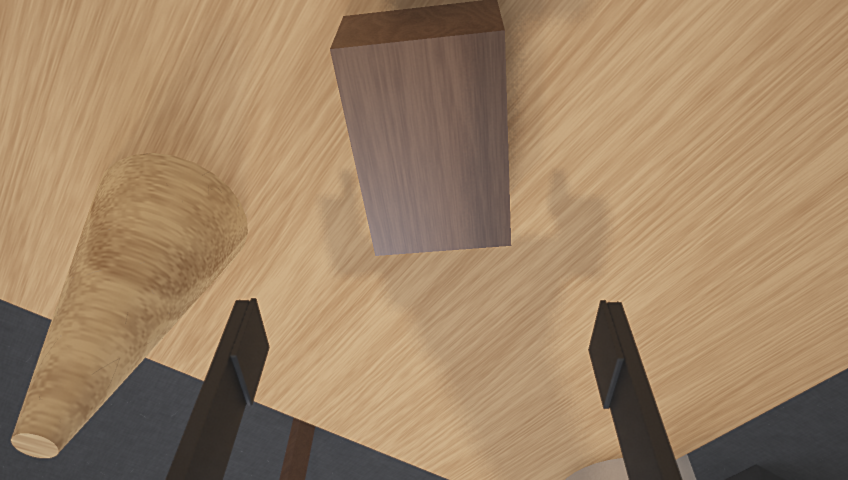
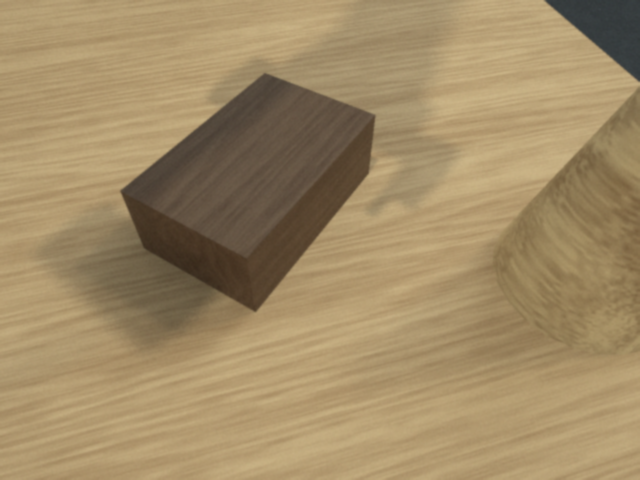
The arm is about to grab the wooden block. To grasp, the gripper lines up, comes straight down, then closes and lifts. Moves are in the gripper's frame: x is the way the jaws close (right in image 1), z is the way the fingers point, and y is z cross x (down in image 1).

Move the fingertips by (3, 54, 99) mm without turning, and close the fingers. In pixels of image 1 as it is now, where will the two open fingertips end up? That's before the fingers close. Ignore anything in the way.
(353, 236) and (529, 237)

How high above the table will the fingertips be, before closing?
6 mm

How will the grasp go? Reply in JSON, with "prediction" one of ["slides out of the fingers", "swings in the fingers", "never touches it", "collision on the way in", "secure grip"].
{"prediction": "never touches it"}

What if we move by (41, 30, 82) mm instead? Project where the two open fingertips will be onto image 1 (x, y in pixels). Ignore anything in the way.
(445, 214) and (647, 214)

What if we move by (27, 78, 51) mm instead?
(405, 367) and (602, 369)

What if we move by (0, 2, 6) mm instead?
(271, 310) and (586, 312)

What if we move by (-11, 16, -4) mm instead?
(223, 382) and (536, 384)

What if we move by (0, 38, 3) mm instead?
(293, 410) and (567, 413)

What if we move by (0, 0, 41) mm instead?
(298, 215) and (563, 215)

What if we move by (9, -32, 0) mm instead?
(281, 203) and (674, 203)
